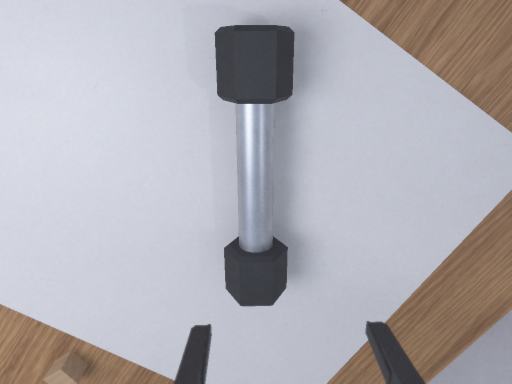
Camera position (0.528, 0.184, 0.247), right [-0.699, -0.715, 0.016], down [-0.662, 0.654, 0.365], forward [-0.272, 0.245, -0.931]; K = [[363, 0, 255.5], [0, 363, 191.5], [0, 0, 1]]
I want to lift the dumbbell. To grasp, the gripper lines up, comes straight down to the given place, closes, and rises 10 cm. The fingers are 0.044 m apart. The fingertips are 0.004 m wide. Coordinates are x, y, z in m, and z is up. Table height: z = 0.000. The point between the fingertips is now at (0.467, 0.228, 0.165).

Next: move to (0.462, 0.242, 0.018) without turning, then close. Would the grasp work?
Yes.
